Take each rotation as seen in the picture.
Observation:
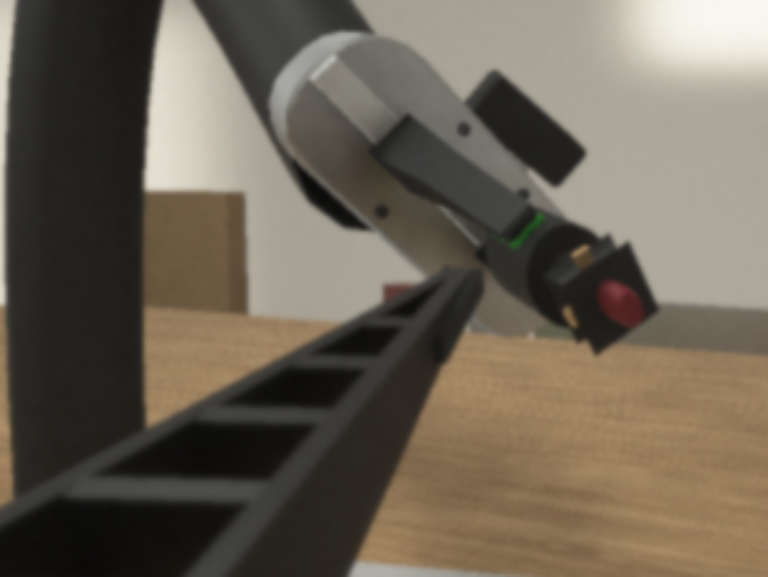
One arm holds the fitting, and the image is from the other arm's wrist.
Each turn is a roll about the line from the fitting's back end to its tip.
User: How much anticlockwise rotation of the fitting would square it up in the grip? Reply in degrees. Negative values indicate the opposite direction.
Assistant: 16
